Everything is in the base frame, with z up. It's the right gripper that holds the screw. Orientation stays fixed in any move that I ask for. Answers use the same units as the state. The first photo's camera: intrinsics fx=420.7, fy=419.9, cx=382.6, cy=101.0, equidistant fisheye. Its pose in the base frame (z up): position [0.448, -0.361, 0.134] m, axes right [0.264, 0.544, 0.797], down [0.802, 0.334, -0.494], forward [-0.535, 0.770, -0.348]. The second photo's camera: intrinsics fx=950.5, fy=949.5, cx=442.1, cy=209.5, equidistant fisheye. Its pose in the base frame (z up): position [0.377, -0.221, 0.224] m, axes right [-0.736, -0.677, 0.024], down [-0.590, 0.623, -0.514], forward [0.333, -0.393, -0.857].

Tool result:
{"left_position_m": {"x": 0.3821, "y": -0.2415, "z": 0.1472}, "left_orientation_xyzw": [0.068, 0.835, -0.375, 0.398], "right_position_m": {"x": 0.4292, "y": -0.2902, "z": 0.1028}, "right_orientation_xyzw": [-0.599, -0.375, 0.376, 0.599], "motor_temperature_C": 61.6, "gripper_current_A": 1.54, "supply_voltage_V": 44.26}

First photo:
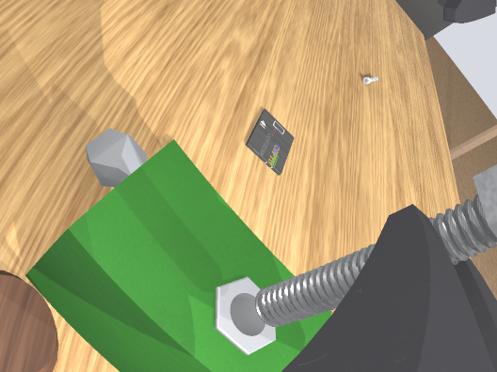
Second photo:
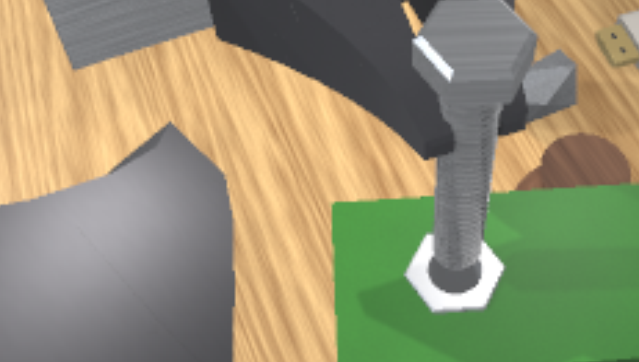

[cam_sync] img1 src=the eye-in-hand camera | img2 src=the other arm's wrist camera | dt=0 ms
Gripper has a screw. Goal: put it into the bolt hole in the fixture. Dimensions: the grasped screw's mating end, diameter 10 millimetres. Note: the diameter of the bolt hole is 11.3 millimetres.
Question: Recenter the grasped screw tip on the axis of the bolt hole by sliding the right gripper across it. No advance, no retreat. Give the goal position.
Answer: {"x": 0.4292, "y": -0.2901, "z": 0.1028}

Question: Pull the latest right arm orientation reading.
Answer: [-0.599, -0.375, 0.376, 0.599]

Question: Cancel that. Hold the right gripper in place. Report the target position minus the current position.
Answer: {"x": 0.0000, "y": 0.0000, "z": 0.0000}
